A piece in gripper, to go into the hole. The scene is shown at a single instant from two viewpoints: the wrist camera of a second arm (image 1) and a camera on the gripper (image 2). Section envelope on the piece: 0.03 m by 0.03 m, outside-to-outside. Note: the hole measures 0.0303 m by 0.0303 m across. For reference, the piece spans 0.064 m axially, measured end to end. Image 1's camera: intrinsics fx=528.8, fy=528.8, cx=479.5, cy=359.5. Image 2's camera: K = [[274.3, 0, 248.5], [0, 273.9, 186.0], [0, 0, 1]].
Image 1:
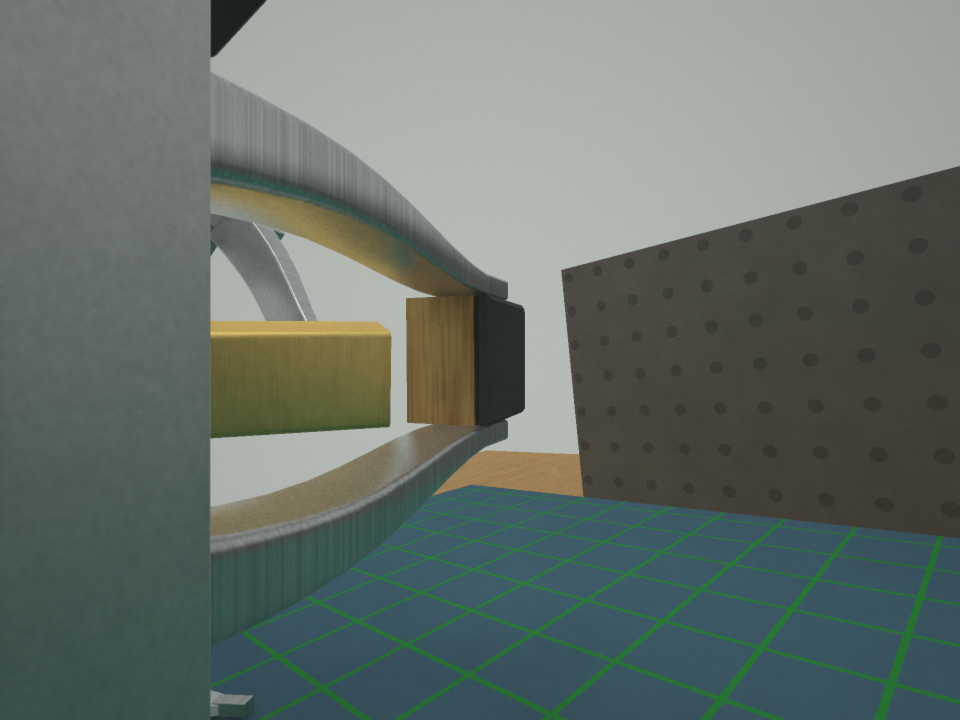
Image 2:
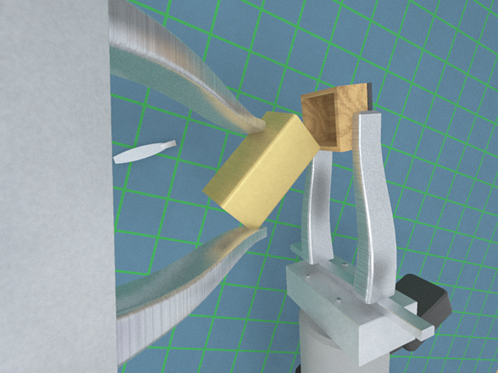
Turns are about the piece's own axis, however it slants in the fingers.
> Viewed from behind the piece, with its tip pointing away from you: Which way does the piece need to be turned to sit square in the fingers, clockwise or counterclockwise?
Counterclockwise
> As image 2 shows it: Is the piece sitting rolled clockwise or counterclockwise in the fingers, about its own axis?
Clockwise
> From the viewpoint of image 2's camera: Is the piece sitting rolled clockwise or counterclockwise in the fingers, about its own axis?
Clockwise
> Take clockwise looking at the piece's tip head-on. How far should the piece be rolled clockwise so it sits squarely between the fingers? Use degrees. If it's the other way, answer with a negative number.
24
